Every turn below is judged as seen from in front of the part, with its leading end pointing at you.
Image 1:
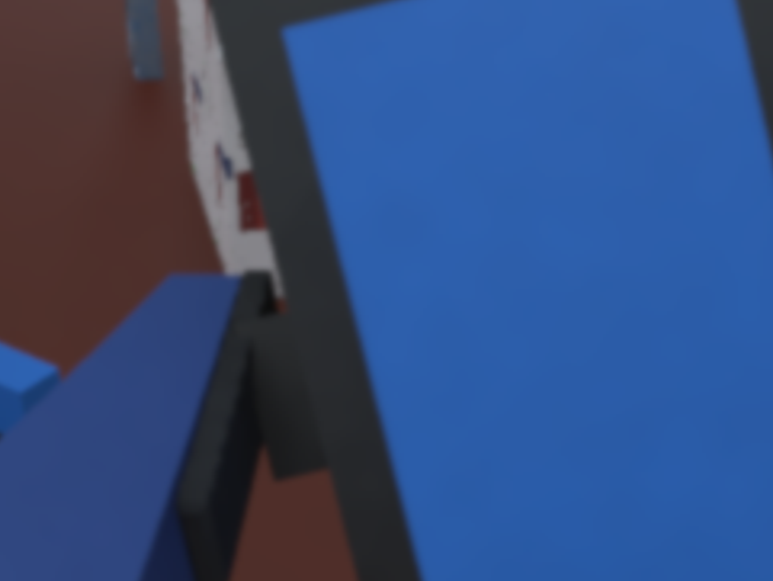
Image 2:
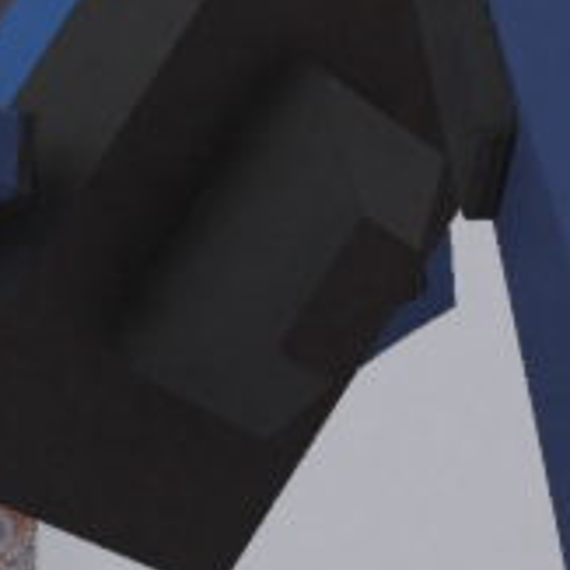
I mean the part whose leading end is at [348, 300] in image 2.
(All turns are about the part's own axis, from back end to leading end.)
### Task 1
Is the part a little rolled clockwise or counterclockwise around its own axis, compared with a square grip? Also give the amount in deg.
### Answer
clockwise, 14 deg
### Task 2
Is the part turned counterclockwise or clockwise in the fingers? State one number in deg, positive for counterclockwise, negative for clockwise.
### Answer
-14
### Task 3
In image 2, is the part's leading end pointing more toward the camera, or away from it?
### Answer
toward
